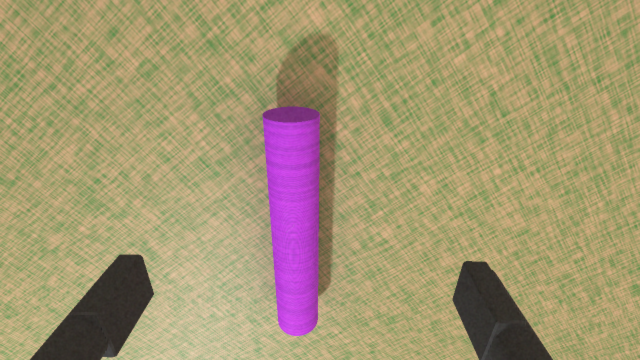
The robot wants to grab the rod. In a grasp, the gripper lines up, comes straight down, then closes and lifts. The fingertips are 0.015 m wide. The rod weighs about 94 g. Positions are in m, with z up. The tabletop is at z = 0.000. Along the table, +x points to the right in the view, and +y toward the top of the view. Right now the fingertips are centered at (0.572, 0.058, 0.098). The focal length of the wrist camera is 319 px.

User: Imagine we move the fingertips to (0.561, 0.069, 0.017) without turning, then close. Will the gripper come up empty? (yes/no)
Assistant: no

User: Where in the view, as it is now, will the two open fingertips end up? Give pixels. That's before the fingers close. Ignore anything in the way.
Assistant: (197, 150) and (385, 153)

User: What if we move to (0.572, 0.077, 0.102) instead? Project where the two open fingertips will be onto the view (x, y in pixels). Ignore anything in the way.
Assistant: (125, 235) and (475, 242)

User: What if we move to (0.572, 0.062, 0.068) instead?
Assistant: (182, 213) and (431, 218)
